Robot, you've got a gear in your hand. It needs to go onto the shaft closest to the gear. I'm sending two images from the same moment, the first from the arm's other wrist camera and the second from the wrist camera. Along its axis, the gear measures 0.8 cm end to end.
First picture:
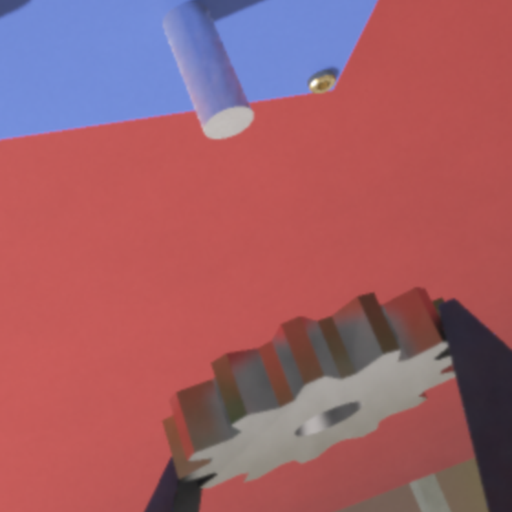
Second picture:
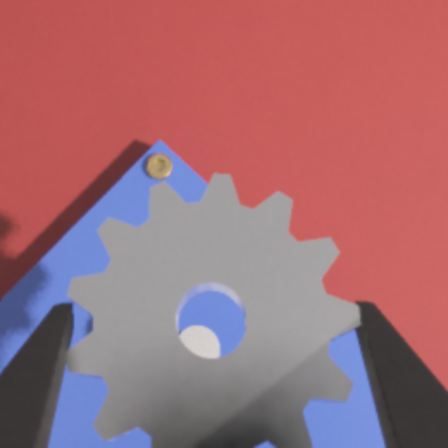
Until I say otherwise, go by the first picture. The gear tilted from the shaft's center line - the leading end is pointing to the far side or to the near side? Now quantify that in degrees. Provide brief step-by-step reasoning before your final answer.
If it were straight, the gear would be seen about 75° from end-on
It's seen about 75° from end-on
Its rear end leans 75 - 75 = 0°
Final answer: 0 degrees
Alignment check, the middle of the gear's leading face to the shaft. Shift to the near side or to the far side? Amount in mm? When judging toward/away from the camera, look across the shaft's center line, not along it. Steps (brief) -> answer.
Leading end at (307, 364), shaft at (228, 123)
Gap along the axis ≈ 43.8 mm
Pushed straight on, it lands at (214, 131)
Its miss has a component of 2.6 px to the far side
Scale that way ≈ 2.85 px/mm
Offset = 2.6 / 2.85 = 0.9 mm
Final answer: 0.9 mm to the near side
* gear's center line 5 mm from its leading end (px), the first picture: (320, 396)
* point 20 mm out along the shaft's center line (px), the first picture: (268, 219)
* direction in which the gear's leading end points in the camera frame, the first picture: [-0.36, -0.75, 0.56]
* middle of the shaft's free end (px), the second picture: (197, 349)
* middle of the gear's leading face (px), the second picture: (211, 325)
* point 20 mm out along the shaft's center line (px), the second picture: (195, 339)
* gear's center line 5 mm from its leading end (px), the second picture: (211, 322)
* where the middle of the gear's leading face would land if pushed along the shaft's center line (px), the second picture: (212, 349)
